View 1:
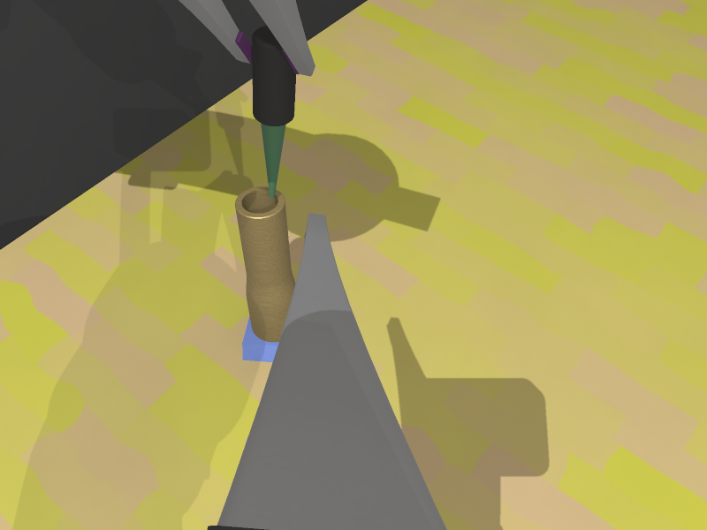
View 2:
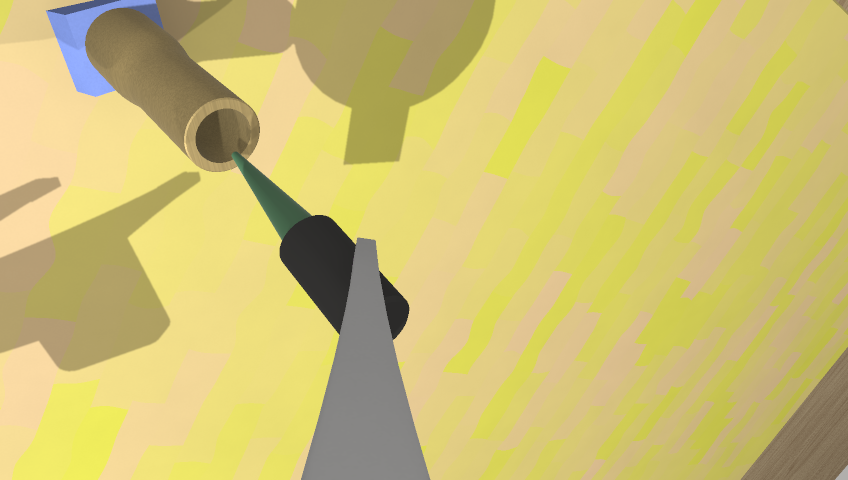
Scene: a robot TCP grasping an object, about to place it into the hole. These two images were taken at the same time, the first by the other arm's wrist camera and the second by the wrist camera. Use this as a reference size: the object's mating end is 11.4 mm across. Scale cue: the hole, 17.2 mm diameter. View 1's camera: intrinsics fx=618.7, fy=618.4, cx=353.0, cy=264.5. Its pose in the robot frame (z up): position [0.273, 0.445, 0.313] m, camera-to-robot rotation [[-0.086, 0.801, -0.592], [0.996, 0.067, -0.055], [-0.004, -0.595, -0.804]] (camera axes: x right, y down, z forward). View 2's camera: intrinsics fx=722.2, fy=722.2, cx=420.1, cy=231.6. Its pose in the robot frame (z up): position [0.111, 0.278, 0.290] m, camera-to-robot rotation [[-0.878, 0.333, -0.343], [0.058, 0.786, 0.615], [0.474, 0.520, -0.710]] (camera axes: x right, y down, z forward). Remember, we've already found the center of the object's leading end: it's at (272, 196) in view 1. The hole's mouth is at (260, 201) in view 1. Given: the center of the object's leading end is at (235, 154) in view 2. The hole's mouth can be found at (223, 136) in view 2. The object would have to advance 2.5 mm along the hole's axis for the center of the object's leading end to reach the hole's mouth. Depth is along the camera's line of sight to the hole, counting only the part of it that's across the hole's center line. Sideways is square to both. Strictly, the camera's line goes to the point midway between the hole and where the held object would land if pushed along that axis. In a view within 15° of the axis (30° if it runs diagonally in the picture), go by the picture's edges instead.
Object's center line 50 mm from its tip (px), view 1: (273, 105)
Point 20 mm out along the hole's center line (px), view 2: (253, 163)
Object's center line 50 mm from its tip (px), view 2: (316, 251)
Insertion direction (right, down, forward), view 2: [-0.59, -0.47, 0.65]
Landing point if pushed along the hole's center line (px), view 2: (231, 151)
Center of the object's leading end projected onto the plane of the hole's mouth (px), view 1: (272, 200)
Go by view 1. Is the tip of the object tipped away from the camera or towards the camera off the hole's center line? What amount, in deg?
Away, 3 deg
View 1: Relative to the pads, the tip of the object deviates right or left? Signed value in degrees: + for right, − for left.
-6
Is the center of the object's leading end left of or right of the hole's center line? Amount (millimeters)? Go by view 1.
Right, 5.9 mm
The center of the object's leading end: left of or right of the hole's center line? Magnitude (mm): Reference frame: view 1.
Right, 5.9 mm
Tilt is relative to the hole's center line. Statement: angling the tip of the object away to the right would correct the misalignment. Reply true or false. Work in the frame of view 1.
true
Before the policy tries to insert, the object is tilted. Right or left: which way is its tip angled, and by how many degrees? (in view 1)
Left, 5 degrees
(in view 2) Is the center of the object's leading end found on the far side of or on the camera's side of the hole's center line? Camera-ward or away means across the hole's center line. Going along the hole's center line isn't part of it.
Far side
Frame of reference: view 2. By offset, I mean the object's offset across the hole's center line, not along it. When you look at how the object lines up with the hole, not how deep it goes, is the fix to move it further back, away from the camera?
No
